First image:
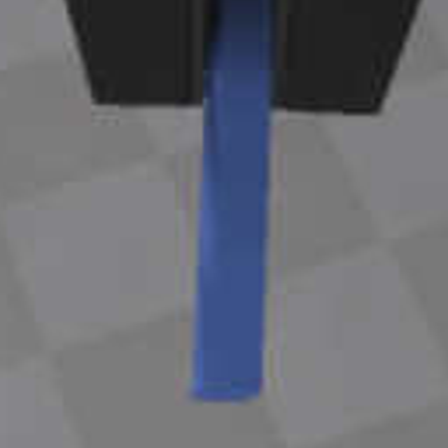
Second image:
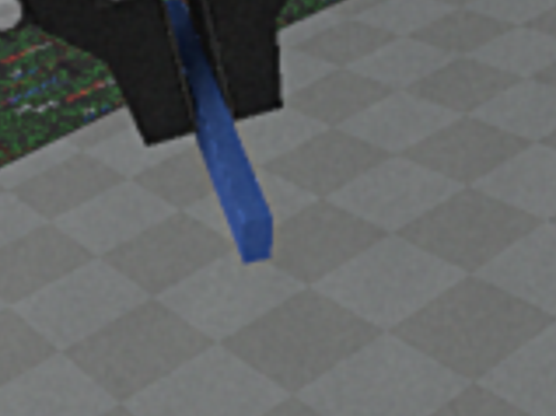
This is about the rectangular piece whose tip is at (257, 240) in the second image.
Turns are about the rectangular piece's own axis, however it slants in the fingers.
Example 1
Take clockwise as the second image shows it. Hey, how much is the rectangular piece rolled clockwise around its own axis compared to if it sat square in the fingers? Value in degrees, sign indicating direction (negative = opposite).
7
